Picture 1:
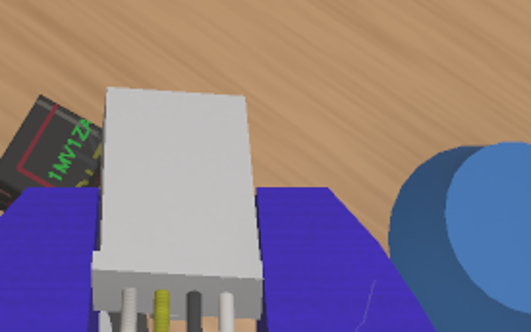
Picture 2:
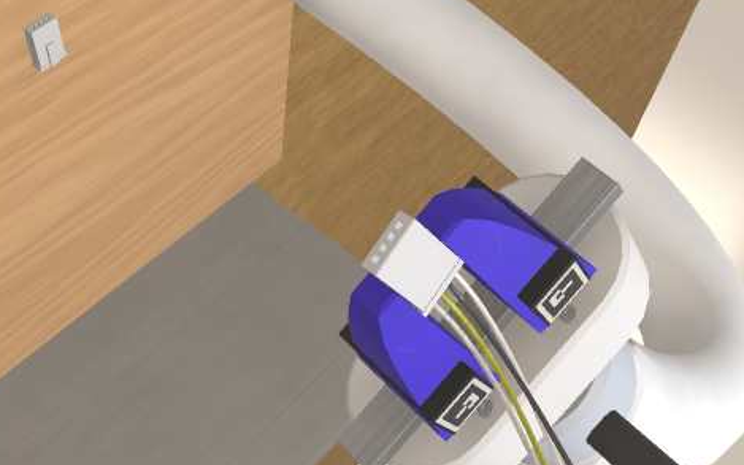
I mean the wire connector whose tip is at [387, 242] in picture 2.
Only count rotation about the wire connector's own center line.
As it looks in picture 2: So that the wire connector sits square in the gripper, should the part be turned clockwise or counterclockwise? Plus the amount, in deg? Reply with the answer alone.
clockwise, 6.6°

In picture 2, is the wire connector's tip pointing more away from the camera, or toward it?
toward

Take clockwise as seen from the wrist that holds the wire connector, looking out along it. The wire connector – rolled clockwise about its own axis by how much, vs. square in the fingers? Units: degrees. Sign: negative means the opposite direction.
+6.6

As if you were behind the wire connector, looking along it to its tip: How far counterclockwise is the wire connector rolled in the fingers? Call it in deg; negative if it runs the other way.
-6.6
